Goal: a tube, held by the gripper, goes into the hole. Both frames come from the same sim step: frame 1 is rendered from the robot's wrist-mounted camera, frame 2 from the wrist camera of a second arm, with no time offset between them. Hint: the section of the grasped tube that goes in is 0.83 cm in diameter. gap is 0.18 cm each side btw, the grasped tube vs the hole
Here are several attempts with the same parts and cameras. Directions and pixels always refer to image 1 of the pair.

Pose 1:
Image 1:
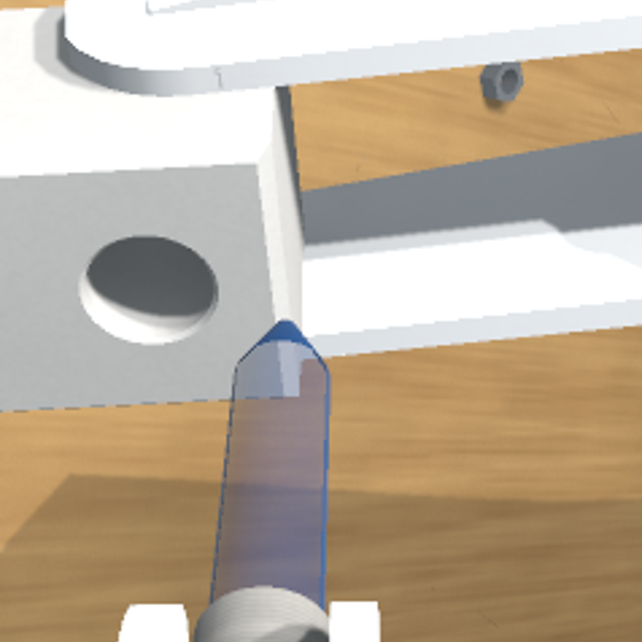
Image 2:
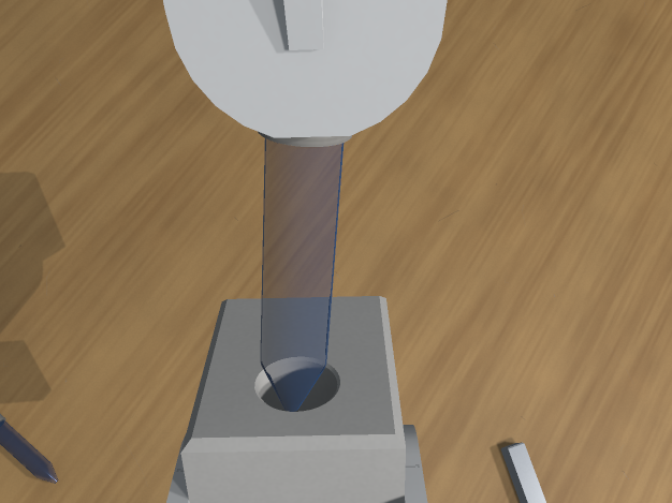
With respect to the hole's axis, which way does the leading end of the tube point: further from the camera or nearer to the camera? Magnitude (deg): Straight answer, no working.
5° further

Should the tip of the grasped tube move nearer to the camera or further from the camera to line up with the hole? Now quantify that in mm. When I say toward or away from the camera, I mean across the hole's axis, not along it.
2.4 mm further

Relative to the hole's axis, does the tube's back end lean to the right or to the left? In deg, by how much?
1° left

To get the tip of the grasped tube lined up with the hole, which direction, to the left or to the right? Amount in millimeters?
12.6 mm left
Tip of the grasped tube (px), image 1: (285, 329)
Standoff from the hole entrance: 6.5 mm

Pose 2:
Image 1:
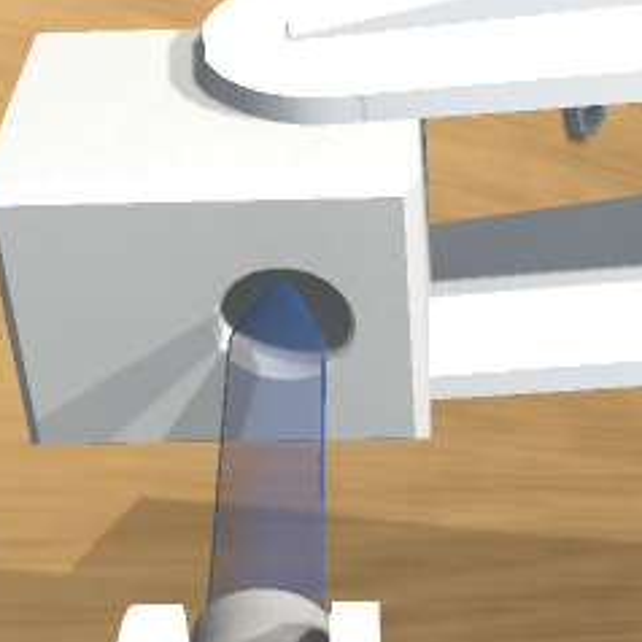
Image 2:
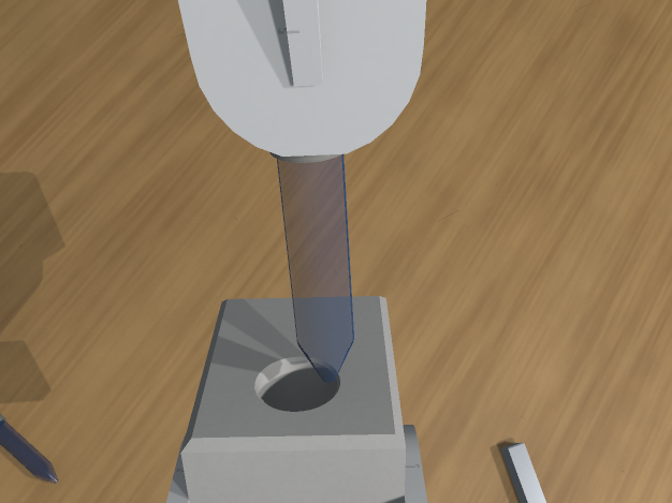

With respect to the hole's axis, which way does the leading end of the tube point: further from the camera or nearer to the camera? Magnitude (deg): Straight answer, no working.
2° nearer

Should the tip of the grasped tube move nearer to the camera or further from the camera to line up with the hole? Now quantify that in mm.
4.7 mm further

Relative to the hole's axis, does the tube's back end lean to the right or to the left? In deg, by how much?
3° right

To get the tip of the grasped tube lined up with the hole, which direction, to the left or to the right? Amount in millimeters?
0.7 mm right
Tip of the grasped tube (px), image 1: (279, 289)
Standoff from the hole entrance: 0.8 mm

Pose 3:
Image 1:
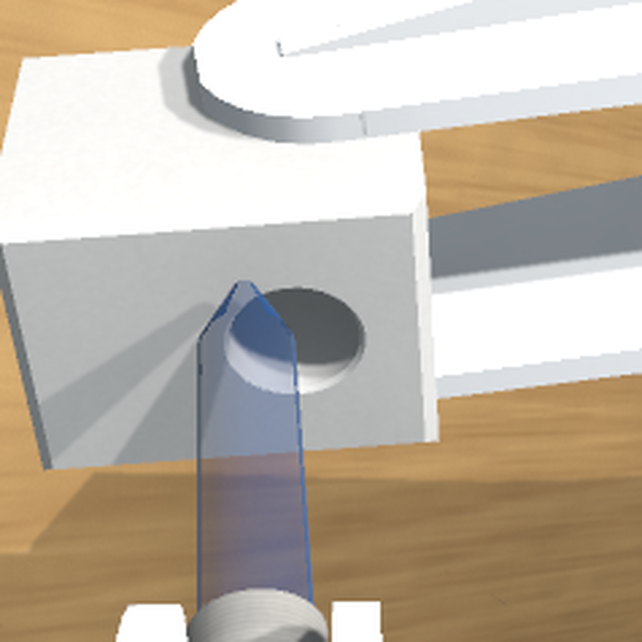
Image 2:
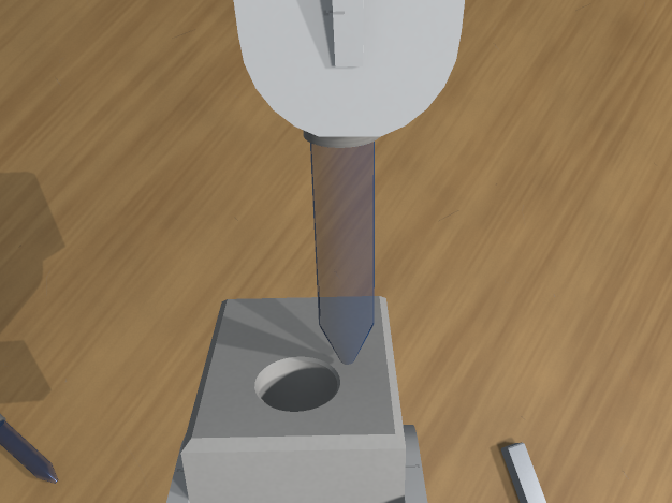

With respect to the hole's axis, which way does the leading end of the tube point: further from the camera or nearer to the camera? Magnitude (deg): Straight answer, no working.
0°

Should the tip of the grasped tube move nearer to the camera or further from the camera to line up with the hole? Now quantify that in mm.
7.1 mm further

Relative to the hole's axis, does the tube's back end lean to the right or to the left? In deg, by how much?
2° right

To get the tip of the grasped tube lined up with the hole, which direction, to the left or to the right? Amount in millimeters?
4.5 mm right
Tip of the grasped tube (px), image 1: (244, 289)
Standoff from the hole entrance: 1.1 mm
